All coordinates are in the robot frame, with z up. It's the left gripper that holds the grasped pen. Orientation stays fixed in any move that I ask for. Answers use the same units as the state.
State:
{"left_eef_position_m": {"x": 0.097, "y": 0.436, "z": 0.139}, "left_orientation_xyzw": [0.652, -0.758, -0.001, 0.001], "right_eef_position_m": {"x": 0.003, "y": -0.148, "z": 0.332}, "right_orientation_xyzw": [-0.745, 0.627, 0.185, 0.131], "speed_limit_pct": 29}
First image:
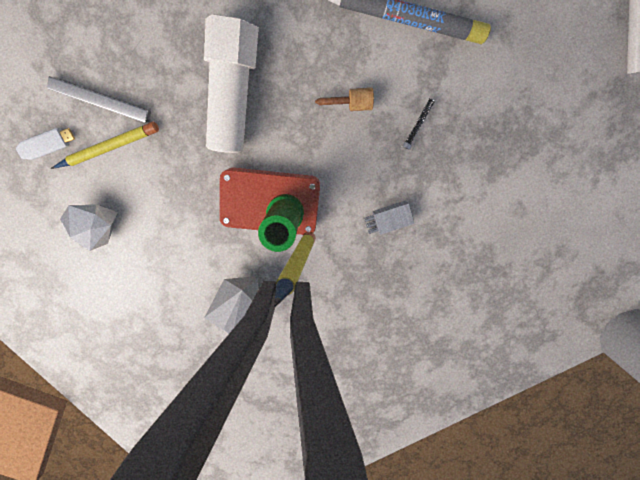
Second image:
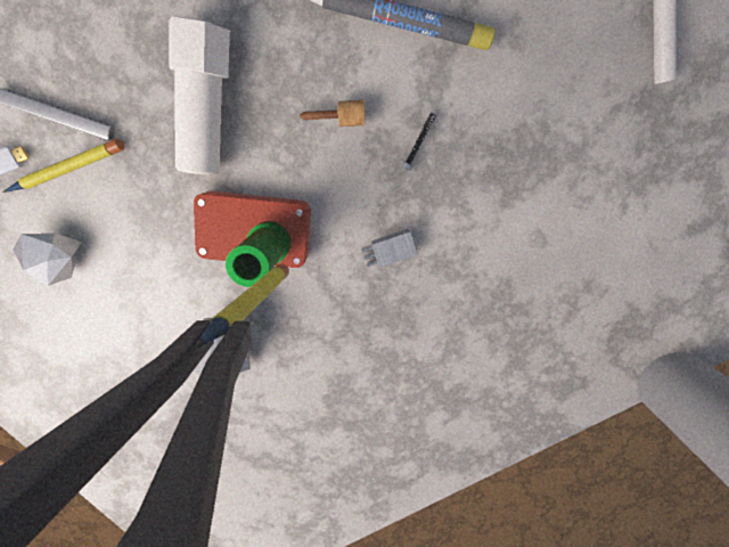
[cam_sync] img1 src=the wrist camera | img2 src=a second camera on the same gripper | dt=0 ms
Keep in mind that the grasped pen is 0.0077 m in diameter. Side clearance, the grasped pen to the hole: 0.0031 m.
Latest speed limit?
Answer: 29%
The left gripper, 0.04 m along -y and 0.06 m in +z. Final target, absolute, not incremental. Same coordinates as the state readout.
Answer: {"x": 0.097, "y": 0.396, "z": 0.199}
